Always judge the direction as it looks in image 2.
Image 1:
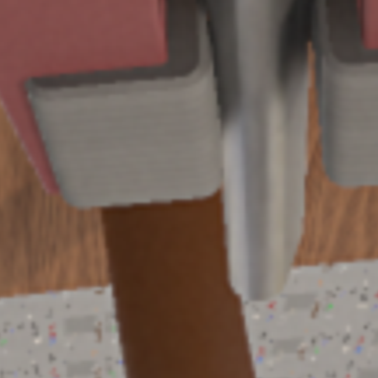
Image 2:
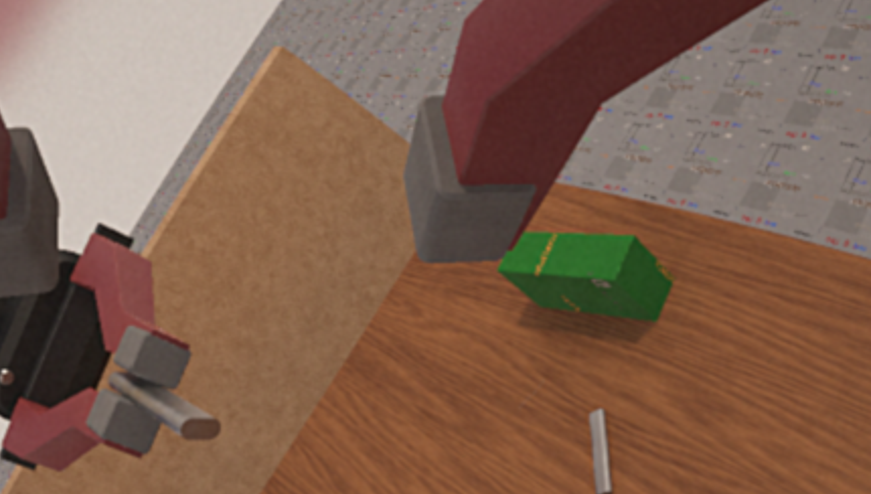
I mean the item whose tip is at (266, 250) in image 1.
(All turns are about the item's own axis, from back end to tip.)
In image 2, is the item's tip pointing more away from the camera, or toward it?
Toward
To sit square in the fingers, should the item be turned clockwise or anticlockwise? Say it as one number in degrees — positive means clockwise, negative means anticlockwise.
21
